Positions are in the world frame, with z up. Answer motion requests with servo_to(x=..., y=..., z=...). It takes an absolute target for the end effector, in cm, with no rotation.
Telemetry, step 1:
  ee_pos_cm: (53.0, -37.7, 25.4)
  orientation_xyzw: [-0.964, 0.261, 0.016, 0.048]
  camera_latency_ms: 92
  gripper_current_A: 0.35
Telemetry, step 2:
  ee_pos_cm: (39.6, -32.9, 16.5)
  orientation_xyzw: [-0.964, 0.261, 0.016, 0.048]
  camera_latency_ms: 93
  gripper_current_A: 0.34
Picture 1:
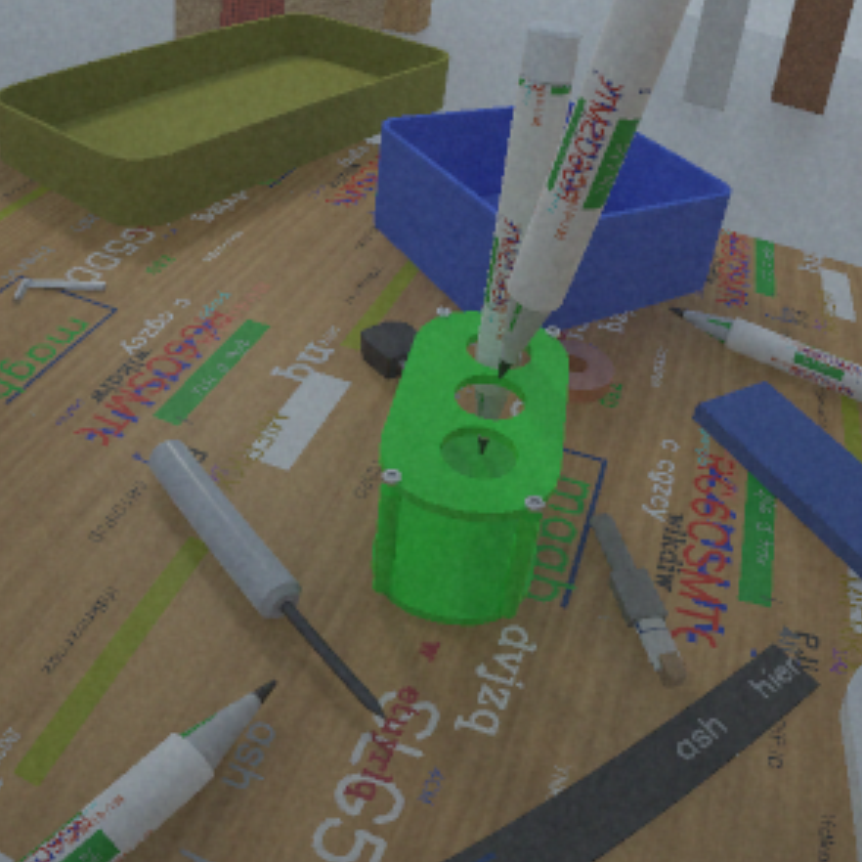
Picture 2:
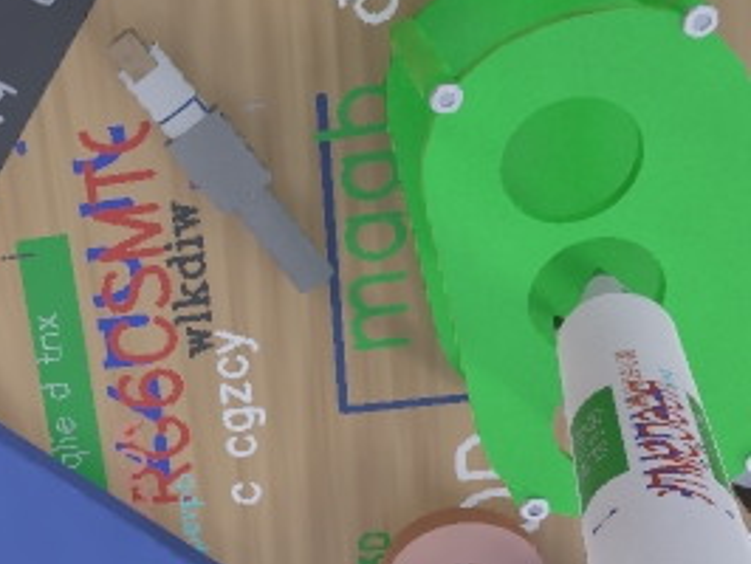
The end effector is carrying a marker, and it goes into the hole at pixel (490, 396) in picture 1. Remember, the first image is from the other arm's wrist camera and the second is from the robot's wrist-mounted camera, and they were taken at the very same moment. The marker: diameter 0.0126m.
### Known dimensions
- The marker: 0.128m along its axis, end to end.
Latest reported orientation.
[-0.964, 0.261, 0.016, 0.048]
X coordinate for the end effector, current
39.6
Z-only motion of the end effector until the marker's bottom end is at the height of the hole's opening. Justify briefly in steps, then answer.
Now at (39.6, -32.9, 16.5)
Move by (0.0, 0.0, -1.4)
x: 39.6 + 0.0 = 39.6
y: -32.9 + 0.0 = -32.9
z: 16.5 - 1.4 = 15.1
Answer: servo_to(x=39.6, y=-32.9, z=15.1)
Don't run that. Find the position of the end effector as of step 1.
(53.0, -37.7, 25.4)
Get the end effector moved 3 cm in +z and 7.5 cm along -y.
servo_to(x=39.6, y=-40.4, z=19.5)
